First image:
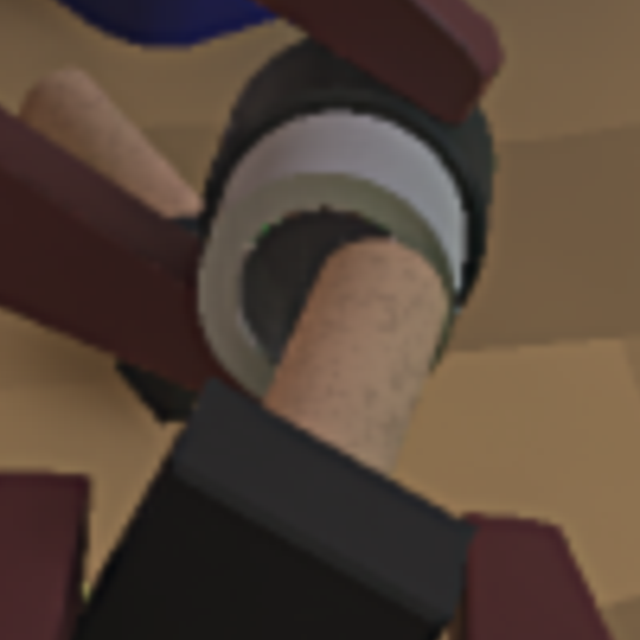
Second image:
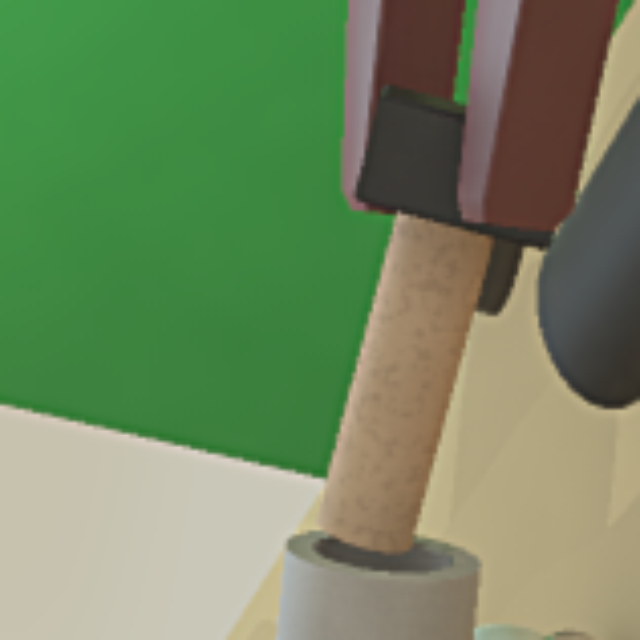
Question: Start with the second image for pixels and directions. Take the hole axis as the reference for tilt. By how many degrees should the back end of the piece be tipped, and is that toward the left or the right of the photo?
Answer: 9°, toward the left.
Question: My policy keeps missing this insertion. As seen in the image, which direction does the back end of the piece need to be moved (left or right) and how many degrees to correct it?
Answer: Left, 9 degrees
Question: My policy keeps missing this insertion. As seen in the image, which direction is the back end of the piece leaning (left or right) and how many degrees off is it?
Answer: Right, 9 degrees
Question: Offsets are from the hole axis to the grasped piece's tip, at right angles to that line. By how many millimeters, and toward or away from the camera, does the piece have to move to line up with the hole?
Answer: 3.1 mm toward the camera.
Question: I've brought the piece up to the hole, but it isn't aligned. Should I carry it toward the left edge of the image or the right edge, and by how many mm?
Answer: The right edge, 1.8 mm
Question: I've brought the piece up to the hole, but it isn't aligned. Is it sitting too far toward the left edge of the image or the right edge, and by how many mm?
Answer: The left edge, 1.8 mm
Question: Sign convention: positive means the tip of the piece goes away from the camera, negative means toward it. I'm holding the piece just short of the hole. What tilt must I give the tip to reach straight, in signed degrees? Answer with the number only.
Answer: -3
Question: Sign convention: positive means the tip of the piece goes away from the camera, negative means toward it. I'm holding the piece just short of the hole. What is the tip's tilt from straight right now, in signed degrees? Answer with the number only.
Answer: 3
